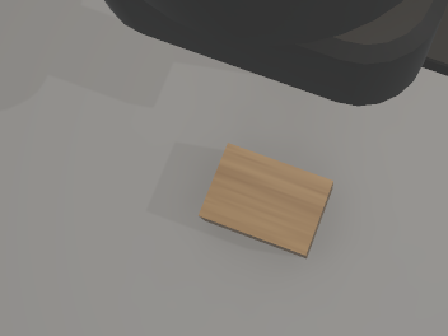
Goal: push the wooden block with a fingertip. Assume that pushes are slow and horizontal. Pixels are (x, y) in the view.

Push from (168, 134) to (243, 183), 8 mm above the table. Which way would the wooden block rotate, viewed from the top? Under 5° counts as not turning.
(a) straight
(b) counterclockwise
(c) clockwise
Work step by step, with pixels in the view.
In the view, it goes mostly right.
The center of mass is at (267, 201).
The push's line passes through the center of mass.
Pushing right, through the center of mass, slides it with almost no turn.
Answer: a
